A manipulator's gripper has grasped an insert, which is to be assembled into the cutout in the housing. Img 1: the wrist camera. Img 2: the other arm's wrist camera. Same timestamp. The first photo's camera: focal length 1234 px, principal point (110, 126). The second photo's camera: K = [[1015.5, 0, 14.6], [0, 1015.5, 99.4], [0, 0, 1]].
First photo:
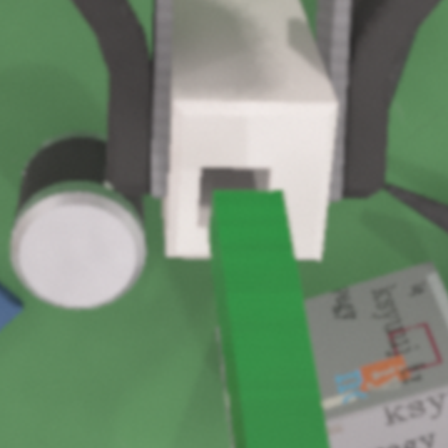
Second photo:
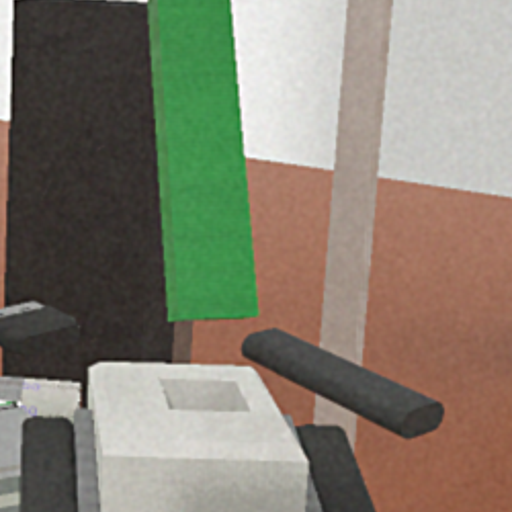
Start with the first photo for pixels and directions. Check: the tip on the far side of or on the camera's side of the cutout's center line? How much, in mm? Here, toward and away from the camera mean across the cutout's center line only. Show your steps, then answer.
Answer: The first photo: tip at (244, 212), cutout at (233, 198)
The second photo: tip at (212, 318), cutout at (204, 393)
Let g be the gap along the axis, d the offset away from the first photo's camera, and s the offset to the right in the first photo
s ≈ 1.2 mm
In the first photo it looks 2.0 mm out along the axis: 0.5 g + 0.87 d - 0.01 s = 2.0
In the second photo it looks 8.7 mm out along the axis: 0.92 g + 0.35 d - 0.15 s = 8.7
Solving: g = 11.2 mm, d = -4.1 mm
=> Camera's side, 4.1 mm

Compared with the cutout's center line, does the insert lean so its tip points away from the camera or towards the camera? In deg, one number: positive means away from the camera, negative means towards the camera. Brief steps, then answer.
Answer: Tip at (244, 212)
30 mm back along its center line: (275, 413)
If it were straight, that would be at (269, 347)
The difference has a component of 77.3 px away from the camera
At about 7.02 px/mm, that's 77.3 / 7.02 = 11.0 mm
Its back end leans asin(11.0 / 30) = 22° that way, so its tip points towards the camera
=> -22

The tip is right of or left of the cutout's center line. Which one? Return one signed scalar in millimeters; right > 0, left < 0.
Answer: 1.2

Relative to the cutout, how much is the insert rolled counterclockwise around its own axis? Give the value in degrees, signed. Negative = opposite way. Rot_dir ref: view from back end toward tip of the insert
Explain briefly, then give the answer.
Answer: Across its tip, its midline runs from (210, 213) to (279, 211)
Matched to the cutout, that would run from (210, 213) to (279, 211)
So it's rolled about 0°
=> 0

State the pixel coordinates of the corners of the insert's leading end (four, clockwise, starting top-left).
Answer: (213, 190), (283, 189), (274, 232), (207, 234)

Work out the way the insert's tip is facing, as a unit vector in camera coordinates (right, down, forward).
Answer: [-0.05, -0.74, 0.67]

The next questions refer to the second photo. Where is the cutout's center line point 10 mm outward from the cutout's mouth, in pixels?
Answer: (208, 316)

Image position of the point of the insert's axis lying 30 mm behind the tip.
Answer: (193, 79)

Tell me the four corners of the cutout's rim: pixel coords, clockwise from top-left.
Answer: (159, 376), (235, 379), (252, 411), (170, 408)

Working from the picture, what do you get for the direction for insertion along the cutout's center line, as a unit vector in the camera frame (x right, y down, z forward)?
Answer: [-0.03, 0.99, 0.12]

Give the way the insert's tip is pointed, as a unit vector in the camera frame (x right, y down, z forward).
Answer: [0.03, 0.97, -0.25]

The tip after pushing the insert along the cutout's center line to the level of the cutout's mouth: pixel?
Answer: (207, 407)

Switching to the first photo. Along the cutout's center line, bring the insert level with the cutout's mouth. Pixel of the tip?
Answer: (237, 172)
